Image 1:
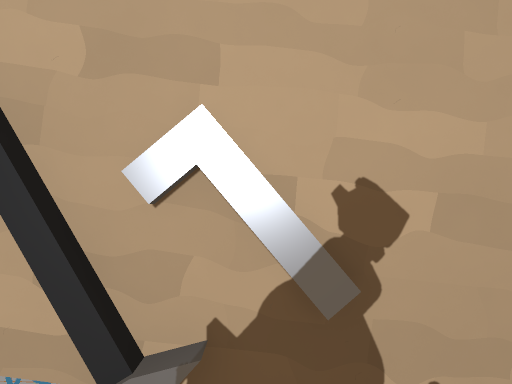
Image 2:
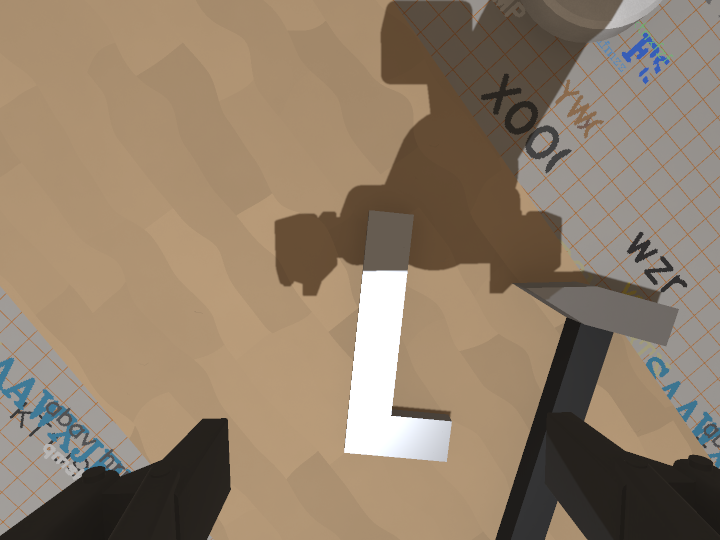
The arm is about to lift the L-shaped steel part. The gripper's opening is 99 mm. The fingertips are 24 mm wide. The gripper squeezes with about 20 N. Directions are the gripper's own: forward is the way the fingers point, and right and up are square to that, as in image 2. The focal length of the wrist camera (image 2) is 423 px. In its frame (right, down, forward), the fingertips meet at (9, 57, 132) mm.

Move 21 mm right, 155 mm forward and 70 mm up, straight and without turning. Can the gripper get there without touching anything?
No
